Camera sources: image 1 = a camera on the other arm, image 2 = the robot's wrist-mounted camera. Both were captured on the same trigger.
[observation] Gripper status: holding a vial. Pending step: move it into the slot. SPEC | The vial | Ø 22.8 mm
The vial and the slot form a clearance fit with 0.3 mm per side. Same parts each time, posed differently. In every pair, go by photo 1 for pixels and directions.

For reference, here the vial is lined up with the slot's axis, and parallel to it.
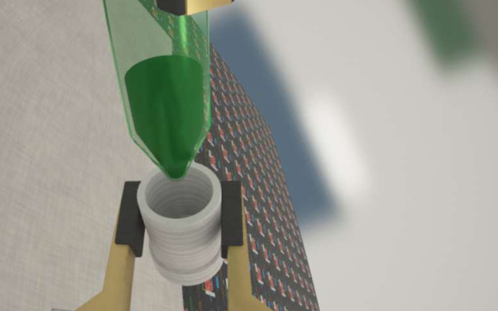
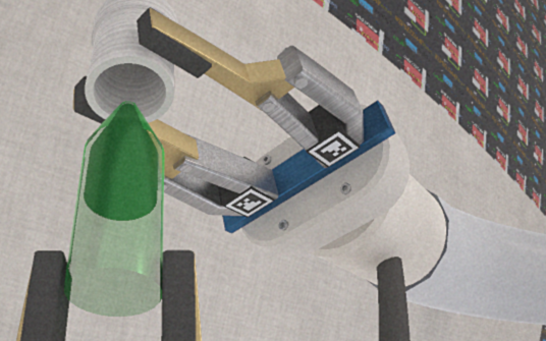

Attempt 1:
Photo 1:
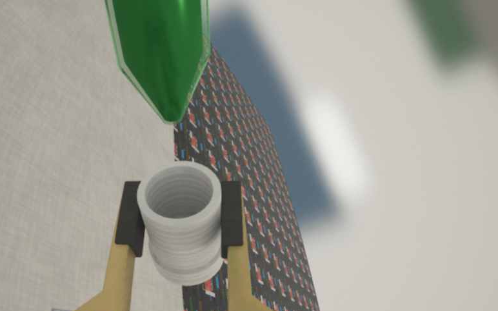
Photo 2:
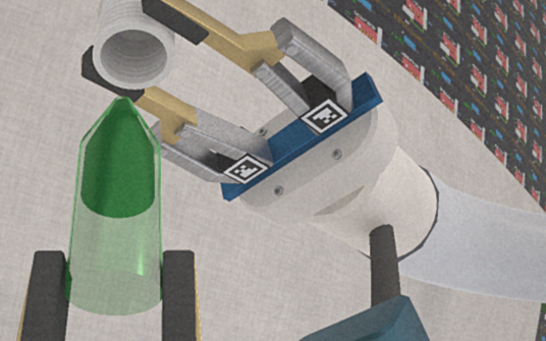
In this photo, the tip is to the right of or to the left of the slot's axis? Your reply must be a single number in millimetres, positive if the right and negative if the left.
0.9

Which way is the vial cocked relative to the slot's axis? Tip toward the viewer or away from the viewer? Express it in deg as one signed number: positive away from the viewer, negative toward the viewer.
2

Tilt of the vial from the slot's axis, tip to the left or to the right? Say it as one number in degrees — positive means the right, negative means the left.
1

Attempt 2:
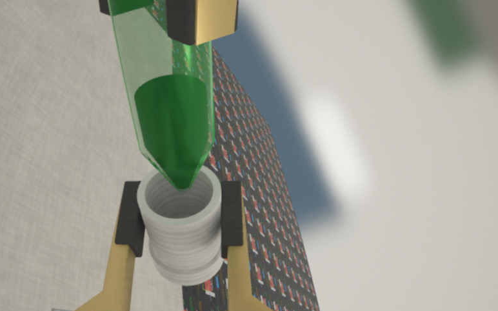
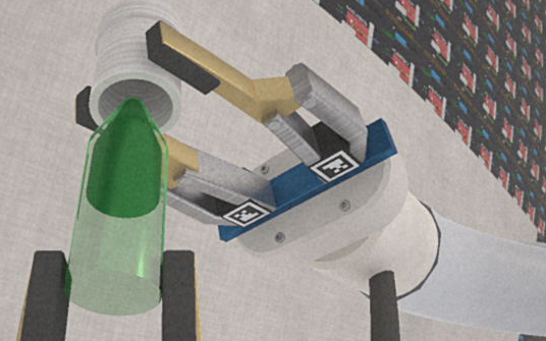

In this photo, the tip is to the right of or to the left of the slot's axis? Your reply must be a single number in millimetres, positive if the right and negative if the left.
1.8

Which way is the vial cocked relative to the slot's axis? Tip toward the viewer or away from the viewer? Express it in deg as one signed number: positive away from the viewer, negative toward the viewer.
-1

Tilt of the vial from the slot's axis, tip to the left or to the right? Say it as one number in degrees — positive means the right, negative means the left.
1

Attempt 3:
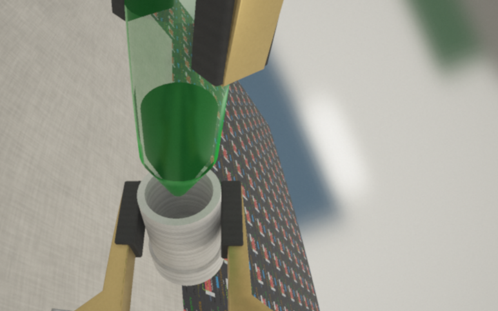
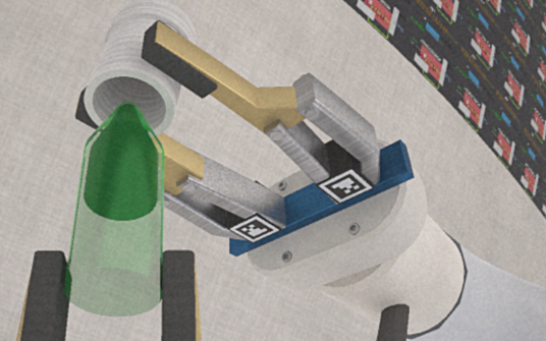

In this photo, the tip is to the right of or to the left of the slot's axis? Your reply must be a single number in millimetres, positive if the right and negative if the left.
-0.1

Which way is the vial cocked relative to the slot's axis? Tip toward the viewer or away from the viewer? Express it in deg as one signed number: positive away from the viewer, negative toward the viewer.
8

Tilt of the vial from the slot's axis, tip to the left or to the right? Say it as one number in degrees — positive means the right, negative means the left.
-5

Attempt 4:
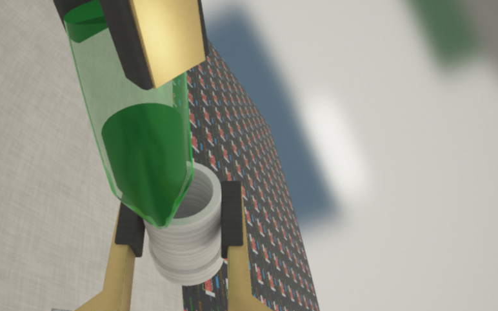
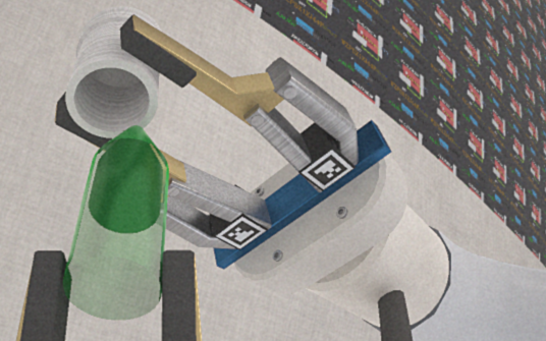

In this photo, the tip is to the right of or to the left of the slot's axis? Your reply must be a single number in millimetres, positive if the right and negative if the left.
-7.5

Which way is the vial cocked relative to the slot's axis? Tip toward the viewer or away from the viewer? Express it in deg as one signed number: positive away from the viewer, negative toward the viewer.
-2

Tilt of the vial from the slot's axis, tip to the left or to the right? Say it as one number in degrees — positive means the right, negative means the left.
-1

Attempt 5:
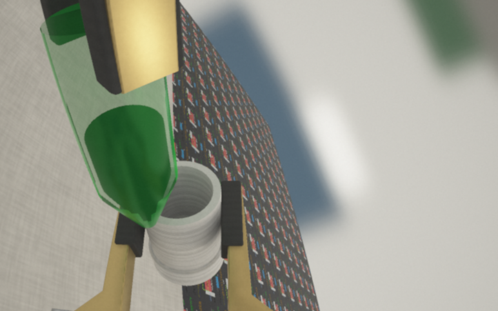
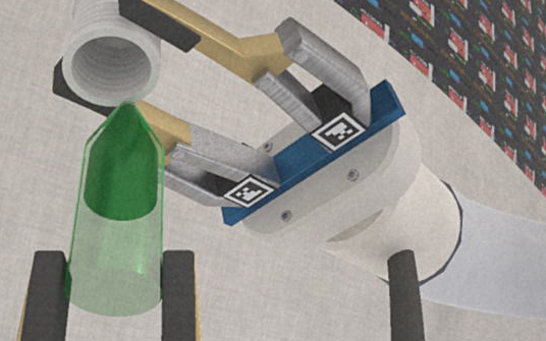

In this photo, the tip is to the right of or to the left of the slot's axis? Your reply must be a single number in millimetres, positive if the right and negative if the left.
-11.7

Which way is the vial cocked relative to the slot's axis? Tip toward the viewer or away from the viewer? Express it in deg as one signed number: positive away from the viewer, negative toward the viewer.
0

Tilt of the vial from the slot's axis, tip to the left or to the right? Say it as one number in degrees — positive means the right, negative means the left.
0
